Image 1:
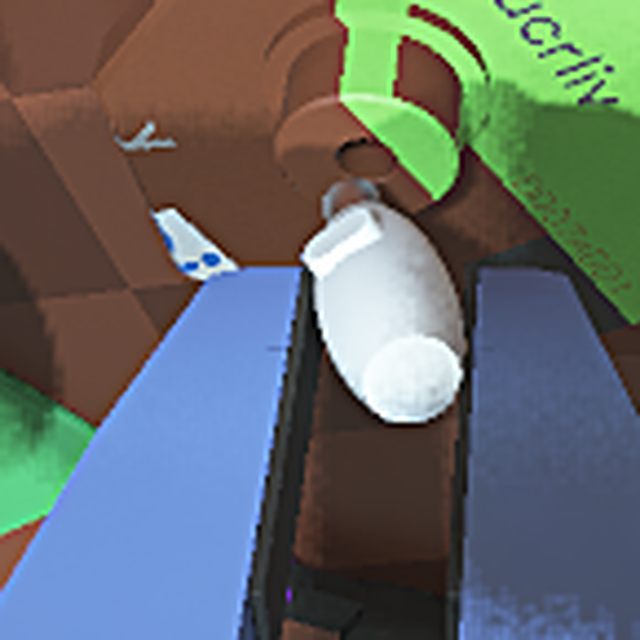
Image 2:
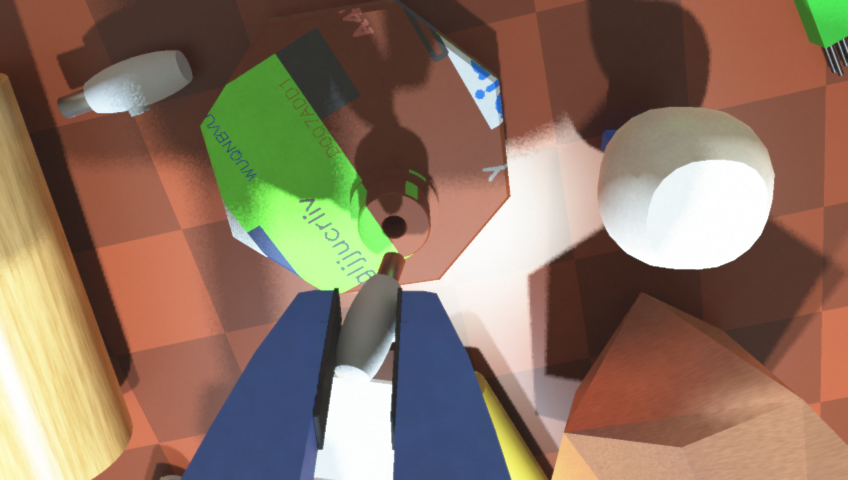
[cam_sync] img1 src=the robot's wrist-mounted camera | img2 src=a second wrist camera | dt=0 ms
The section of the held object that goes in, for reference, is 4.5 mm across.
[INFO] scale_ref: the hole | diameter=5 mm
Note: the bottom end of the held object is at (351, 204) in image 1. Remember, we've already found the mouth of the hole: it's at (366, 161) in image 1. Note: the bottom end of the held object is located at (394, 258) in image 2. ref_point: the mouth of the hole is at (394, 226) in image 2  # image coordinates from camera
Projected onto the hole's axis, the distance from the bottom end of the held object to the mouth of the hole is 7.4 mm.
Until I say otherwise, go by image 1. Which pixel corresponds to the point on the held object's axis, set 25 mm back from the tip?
(407, 366)

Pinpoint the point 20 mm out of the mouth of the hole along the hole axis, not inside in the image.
(339, 365)

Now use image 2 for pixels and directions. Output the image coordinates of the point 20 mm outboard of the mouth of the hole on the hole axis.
(392, 274)

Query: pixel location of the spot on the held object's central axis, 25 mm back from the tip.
(355, 367)

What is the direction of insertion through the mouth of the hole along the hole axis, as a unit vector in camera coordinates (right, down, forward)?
[-0.02, -0.44, 0.90]

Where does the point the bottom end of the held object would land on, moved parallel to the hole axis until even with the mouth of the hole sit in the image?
(395, 241)

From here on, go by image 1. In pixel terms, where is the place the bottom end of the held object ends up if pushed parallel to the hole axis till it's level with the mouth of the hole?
(361, 133)

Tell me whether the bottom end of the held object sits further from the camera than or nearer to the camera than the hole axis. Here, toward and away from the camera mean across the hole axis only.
Nearer

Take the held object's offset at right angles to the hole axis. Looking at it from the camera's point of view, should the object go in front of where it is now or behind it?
behind

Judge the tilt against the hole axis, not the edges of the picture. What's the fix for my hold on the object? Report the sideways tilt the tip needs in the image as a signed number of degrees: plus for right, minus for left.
12°

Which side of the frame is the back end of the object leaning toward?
Right

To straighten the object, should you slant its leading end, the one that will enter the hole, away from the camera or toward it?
toward

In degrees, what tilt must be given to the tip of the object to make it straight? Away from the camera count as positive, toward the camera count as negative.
-26°

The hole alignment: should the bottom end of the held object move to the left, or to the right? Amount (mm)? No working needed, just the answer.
Right, 0.7 mm

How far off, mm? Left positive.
0.7 mm

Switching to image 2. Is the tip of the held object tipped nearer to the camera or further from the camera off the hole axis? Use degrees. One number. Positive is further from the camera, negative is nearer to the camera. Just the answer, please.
-25

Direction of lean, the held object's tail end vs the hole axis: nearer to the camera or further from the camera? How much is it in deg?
Further, 25°
